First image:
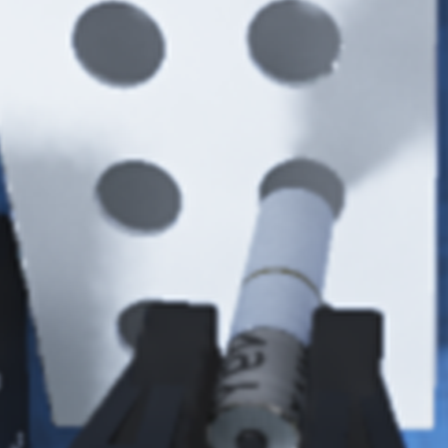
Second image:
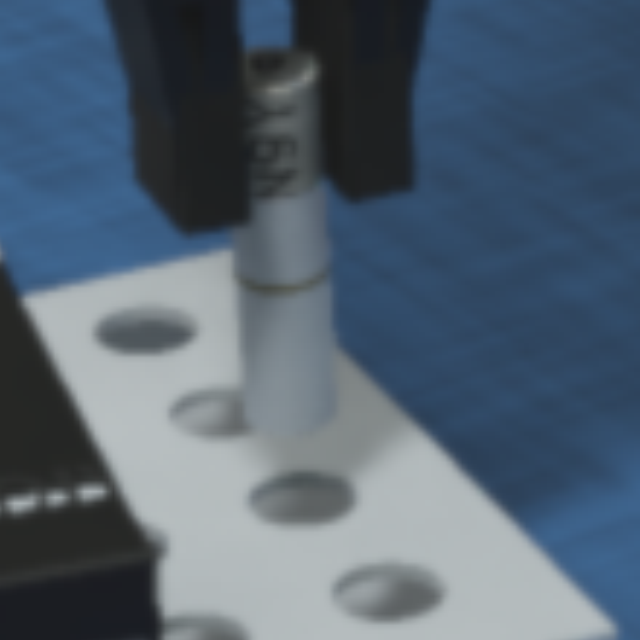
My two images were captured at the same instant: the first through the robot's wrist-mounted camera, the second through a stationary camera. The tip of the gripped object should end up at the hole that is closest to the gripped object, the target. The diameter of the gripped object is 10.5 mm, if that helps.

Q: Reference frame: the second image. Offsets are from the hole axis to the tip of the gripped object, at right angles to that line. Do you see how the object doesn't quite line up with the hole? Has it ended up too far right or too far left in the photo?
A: It's ended up too far left.

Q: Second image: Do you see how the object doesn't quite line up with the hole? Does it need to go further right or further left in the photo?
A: It needs to go further right.

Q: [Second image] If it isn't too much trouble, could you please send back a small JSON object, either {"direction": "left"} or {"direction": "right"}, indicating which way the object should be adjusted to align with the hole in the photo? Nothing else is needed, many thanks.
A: {"direction": "right"}

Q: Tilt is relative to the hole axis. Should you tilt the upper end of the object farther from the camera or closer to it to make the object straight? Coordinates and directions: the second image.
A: farther

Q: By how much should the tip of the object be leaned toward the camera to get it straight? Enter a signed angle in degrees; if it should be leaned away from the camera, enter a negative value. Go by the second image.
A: 3°

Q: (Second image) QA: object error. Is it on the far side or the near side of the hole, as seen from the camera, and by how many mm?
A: Far side, 2 mm

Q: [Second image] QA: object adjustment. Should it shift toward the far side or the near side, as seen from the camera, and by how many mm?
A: Near side, 2 mm
